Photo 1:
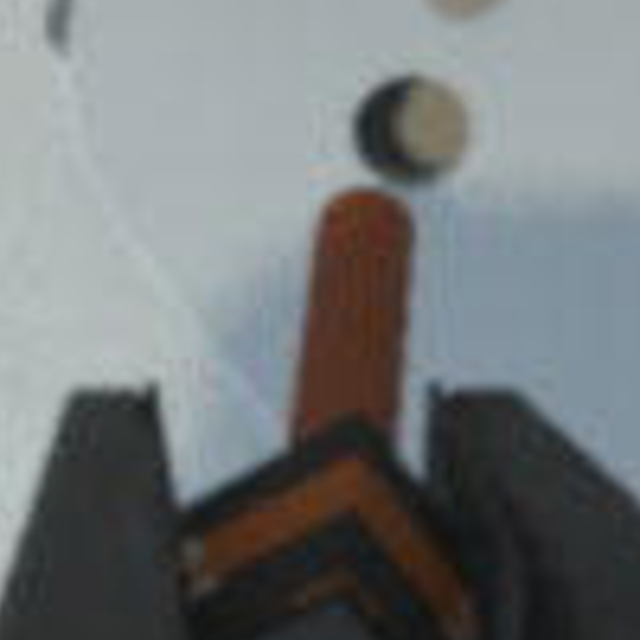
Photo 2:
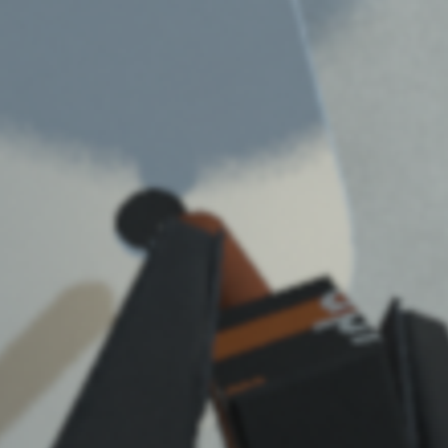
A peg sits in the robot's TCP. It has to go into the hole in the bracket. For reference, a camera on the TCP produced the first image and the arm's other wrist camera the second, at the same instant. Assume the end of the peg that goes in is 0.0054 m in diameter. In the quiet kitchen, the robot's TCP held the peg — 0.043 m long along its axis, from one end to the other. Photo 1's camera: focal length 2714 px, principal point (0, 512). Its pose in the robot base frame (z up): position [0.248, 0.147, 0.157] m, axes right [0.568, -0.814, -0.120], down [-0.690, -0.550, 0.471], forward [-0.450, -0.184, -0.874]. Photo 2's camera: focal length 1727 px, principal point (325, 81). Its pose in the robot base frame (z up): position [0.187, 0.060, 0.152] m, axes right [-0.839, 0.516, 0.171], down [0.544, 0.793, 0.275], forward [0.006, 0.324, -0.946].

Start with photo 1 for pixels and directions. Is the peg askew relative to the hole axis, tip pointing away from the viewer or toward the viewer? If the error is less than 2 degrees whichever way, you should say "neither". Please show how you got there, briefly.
If it were straight, the peg would be seen about 22° from end-on
It's seen about 28° from end-on
Its rear end leans 28 - 22 = 6° away from the viewer, so its tip points toward the viewer
Final answer: Toward

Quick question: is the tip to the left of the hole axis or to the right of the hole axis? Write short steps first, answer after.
Tip at (366, 225), hole at (410, 132)
Gap along the axis ≈ 8.0 mm
Pushed straight in, it lands at (366, 172)
Its miss has a component of 45.0 px to the left
Scale that way ≈ 17.74 px/mm
Offset = 45.0 / 17.74 = 2.5 mm
Final answer: Left

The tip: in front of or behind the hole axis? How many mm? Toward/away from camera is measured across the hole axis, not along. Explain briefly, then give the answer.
Photo 1: tip at (366, 225), hole at (410, 132)
Photo 2: tip at (196, 239), hole at (152, 224)
Let g be the gap along the axis, d the offset away from photo 1's camera, and s the offset to the right in photo 1
s ≈ -2.5 mm
In photo 1 it looks 4.9 mm out along the axis: 0.35 g + 0.94 d + 0.02 s = 4.9
In photo 2 it looks 2.1 mm out along the axis: 0.36 g - 0.82 d - 0.45 s = 2.1
Solving: g = 8.0 mm, d = 2.3 mm
Final answer: Behind, 2.3 mm

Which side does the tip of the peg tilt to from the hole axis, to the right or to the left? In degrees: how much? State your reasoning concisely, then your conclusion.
Tip at (366, 225)
30 mm back along its center line: (332, 536)
If it were straight, that would be at (364, 478)
The difference has a component of 33.3 px to the left
At about 22.22 px/mm, that's 33.3 / 22.22 = 1.5 mm
Its rear end leans asin(1.5 / 30) = 3° that way, so its tip points to the right
Final answer: Right, 3 degrees
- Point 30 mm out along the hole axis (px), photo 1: (418, 354)
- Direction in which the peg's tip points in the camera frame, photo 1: [0.16, -0.56, 0.81]
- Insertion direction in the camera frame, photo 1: [0.12, -0.47, 0.87]
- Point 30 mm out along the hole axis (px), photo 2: (184, 373)
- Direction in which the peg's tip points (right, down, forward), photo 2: [-0.25, -0.19, 0.95]
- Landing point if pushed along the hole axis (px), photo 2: (187, 206)

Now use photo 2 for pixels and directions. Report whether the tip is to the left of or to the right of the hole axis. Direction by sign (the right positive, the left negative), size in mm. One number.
3.4

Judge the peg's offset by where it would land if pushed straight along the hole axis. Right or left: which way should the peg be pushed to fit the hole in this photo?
It should be pushed to the left.
